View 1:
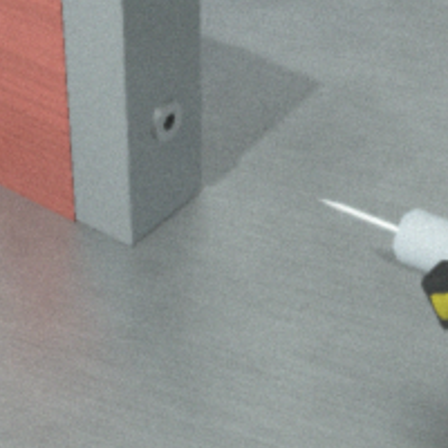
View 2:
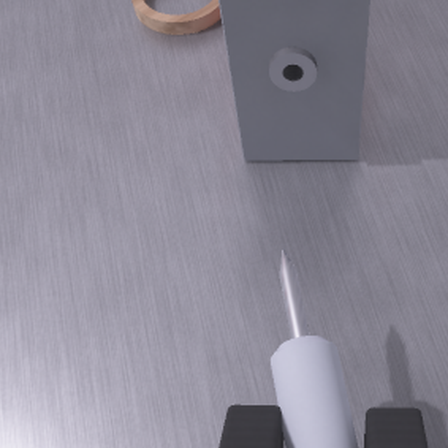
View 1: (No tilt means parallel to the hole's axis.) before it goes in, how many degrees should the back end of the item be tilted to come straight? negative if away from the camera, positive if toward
+12°

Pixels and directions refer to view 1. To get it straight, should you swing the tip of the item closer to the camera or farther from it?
farther

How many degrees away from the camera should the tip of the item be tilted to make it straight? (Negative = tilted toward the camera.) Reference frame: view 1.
12°

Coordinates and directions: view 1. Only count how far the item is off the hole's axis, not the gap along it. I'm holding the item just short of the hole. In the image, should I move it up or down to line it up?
up

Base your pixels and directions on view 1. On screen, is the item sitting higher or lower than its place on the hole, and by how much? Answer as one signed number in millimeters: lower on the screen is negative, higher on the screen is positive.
-2.7 mm

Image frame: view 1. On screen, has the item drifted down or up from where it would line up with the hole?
Down
